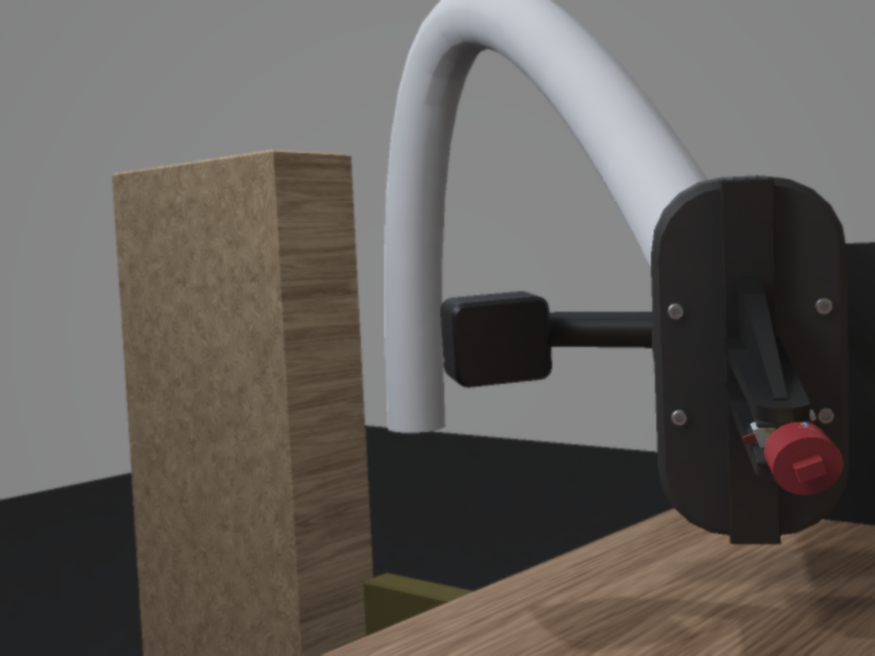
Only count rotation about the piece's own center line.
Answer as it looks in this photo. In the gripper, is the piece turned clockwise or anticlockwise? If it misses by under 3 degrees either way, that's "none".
anticlockwise

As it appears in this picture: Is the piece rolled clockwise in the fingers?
no

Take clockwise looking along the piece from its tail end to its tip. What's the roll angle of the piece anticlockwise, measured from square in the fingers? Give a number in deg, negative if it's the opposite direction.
-19.7

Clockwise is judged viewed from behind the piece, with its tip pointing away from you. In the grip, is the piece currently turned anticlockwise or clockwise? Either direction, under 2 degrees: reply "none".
clockwise
